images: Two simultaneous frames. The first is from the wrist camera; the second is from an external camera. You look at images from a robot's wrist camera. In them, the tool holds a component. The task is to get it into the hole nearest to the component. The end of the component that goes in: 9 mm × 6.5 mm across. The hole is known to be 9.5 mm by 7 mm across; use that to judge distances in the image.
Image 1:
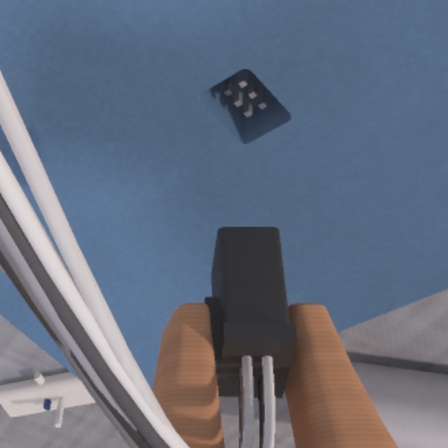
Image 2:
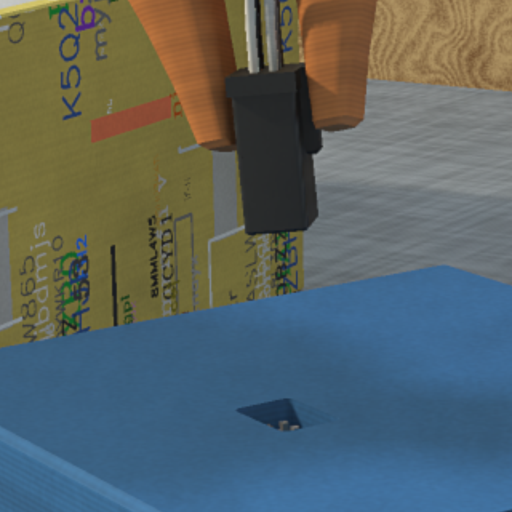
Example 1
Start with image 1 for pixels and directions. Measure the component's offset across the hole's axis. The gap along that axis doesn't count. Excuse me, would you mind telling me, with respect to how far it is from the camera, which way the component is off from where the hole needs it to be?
Too far from the camera
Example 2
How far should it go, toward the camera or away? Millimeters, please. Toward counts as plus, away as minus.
+6.1 mm
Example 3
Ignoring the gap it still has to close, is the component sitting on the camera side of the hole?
No
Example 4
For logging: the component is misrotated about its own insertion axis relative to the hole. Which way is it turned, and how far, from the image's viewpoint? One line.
clockwise 41 degrees
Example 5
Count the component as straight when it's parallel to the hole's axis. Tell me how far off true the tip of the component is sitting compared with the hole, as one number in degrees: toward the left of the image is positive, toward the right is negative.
5°
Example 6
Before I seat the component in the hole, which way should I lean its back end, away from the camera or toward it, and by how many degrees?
Toward the camera, by 5 degrees.
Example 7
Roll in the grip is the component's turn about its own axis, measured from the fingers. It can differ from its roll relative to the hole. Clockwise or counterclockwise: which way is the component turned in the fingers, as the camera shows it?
counterclockwise
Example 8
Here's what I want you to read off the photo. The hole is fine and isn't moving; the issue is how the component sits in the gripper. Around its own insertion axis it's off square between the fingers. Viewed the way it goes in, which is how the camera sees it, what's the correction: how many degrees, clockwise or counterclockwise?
8 degrees clockwise
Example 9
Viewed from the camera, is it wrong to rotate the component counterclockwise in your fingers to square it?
Yes
